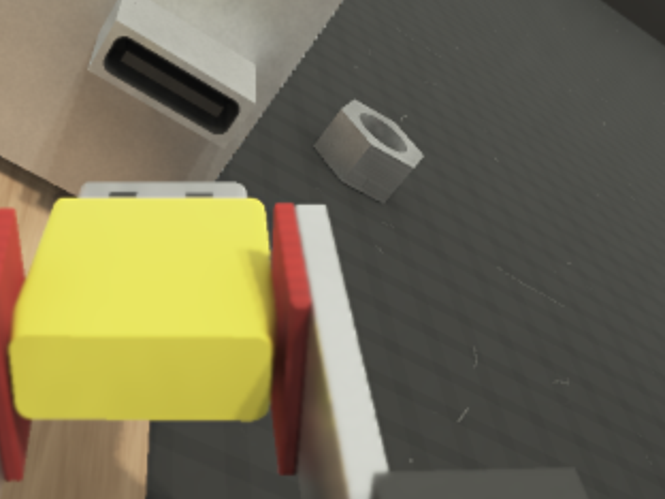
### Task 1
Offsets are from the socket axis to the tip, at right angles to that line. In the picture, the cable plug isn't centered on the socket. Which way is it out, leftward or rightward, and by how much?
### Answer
Rightward, 0.9 mm

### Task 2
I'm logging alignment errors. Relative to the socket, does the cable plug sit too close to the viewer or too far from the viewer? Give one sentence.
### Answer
It sits too far from the viewer.

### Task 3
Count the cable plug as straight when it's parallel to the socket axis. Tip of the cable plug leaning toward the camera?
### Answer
No

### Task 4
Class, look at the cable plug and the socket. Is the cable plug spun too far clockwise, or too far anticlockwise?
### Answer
anticlockwise
